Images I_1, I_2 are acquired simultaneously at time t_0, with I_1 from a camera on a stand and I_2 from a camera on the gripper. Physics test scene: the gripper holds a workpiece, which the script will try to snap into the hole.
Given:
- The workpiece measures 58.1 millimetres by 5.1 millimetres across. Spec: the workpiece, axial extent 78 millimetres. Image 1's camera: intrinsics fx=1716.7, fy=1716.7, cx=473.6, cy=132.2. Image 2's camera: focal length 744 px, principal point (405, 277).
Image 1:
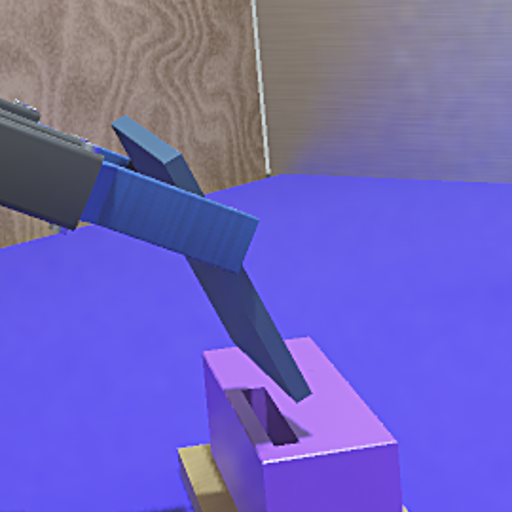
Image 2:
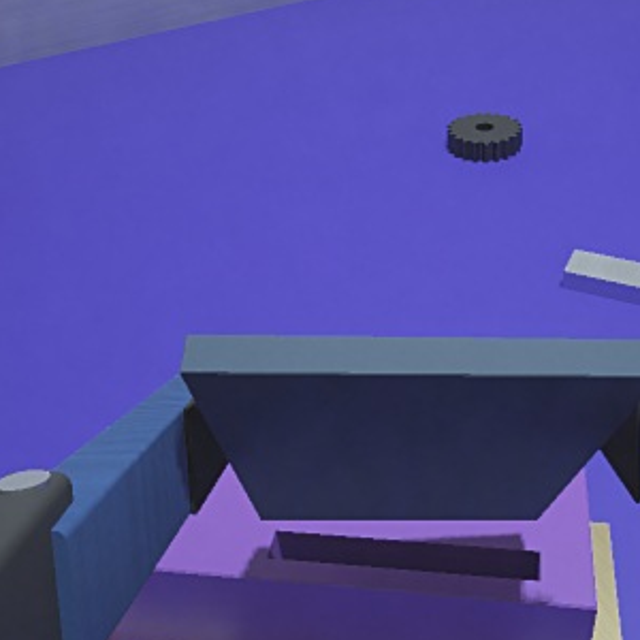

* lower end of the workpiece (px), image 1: (270, 366)
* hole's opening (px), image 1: (269, 414)
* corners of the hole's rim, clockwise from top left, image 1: (240, 390), (264, 386), (300, 442), (274, 446)
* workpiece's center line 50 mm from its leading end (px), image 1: (191, 223)
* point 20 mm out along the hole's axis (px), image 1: (263, 347)
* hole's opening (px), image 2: (402, 554)
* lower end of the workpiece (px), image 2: (400, 508)
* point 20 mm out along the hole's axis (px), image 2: (397, 497)
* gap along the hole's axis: 14 mm
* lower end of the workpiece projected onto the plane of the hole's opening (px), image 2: (403, 547)
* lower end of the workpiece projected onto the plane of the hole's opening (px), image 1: (275, 414)
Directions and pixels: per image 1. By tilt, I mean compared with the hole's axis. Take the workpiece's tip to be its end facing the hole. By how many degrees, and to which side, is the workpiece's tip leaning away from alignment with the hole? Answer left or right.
21.5 degrees, right
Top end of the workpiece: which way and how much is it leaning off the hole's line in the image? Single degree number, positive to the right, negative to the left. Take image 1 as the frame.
-21.5°
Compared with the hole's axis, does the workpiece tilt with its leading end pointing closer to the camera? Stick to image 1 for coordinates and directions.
no
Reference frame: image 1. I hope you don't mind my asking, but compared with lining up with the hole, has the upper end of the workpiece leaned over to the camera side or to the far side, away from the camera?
Camera side
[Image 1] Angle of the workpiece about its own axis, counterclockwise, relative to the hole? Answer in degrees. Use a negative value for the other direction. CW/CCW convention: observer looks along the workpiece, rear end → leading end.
+7.6
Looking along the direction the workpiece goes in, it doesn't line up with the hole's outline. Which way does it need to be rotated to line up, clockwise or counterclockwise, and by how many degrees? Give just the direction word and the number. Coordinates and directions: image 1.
clockwise 7.6
